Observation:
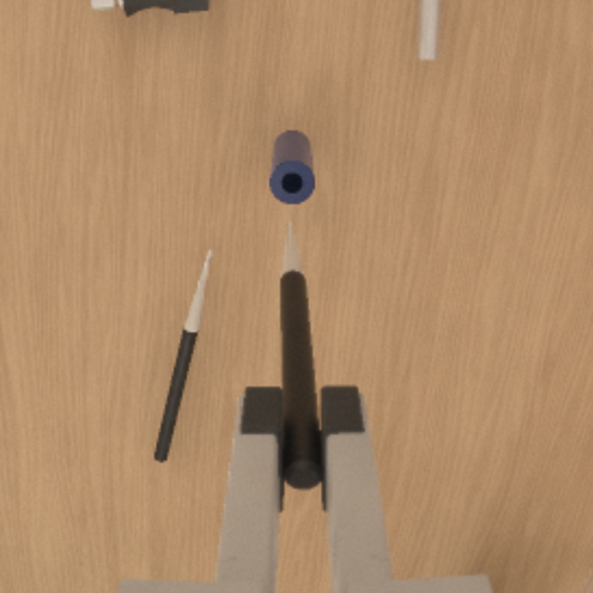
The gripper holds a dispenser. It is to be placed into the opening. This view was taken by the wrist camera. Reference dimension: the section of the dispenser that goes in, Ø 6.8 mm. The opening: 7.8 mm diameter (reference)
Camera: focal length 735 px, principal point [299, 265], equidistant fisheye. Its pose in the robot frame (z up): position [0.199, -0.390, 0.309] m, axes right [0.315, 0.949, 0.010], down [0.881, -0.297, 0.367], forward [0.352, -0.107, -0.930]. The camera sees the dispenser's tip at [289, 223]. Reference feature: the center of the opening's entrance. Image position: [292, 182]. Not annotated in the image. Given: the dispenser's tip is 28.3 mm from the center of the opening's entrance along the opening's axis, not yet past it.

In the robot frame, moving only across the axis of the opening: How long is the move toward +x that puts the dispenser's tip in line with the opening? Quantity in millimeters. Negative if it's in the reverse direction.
-5

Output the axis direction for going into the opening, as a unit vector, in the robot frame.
[0.00, 0.00, -1.00]

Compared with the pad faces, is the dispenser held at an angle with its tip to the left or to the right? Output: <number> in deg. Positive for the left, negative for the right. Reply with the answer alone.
2

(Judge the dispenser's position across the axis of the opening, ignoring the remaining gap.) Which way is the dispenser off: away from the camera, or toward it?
away

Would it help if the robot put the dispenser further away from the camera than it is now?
No

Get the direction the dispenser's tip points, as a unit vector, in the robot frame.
[-0.07, 0.00, -1.00]

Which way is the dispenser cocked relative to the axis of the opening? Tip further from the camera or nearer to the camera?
nearer

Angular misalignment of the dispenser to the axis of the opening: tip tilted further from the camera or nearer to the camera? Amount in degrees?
4° nearer

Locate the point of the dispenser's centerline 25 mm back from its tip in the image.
[291, 256]

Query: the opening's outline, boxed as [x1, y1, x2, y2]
[281, 172, 303, 193]

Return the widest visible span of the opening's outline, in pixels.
22

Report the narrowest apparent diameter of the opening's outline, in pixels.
21

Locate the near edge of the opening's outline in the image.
[292, 172]

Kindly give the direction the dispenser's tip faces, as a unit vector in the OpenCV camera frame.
[-0.03, -0.43, 0.90]

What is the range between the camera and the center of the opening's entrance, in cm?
26.2 cm

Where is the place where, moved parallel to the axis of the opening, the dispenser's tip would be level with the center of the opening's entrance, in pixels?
[290, 199]
